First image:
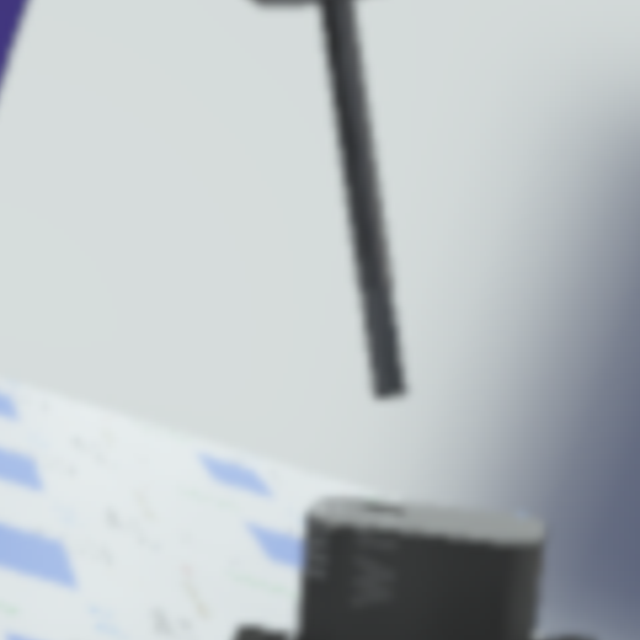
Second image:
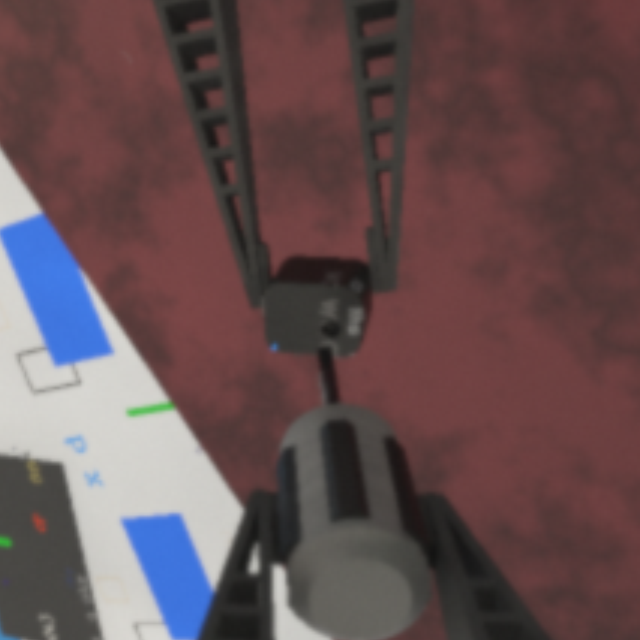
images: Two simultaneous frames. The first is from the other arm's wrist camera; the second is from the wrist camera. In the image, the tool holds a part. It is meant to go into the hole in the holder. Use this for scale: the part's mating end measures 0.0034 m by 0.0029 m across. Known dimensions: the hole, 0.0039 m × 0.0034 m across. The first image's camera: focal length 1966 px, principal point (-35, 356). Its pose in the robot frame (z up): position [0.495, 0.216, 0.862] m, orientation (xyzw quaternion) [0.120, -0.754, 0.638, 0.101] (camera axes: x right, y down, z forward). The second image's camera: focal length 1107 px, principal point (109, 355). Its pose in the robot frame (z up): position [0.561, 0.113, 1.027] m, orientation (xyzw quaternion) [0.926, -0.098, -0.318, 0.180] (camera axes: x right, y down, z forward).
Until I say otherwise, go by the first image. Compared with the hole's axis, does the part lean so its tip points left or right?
Right

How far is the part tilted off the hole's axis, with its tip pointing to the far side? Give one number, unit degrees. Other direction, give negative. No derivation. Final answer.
-1.7

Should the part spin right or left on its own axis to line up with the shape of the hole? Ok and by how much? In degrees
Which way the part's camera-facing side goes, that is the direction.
Unclear from this view: somewhere between 25.0° left and 22.0° right. A closer look or another angle would help.
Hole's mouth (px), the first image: (382, 509)
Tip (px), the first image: (390, 397)
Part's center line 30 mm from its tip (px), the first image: (345, 66)
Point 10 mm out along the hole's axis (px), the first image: (392, 399)
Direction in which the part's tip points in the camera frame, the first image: [0.14, 0.99, 0.02]
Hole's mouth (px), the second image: (331, 330)
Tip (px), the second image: (324, 352)
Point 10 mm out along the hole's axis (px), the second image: (323, 350)
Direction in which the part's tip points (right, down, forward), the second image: [0.11, -0.44, 0.89]
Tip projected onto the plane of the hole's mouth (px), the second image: (332, 331)
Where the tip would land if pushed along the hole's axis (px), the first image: (381, 508)

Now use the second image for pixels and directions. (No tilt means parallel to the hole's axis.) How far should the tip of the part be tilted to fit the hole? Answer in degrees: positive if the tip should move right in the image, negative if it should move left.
+12.1°
